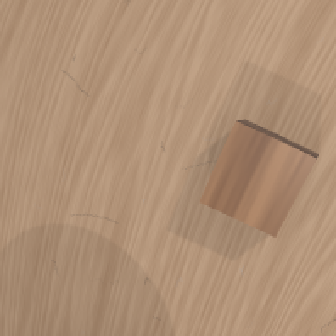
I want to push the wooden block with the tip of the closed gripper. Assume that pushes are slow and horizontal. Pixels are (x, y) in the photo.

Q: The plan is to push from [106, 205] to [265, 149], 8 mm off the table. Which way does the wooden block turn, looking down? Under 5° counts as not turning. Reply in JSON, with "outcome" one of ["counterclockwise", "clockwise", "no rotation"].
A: {"outcome": "clockwise"}
